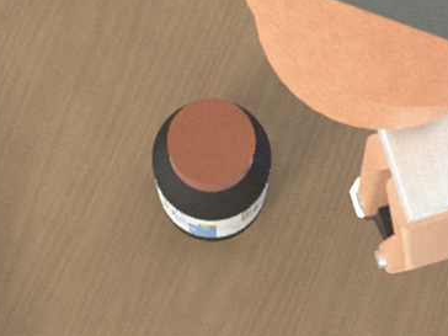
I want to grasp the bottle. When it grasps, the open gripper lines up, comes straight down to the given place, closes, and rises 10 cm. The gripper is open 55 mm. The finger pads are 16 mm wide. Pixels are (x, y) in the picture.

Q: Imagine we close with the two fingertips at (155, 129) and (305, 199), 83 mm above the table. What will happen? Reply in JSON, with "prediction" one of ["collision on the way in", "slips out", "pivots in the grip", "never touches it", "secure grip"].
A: {"prediction": "secure grip"}
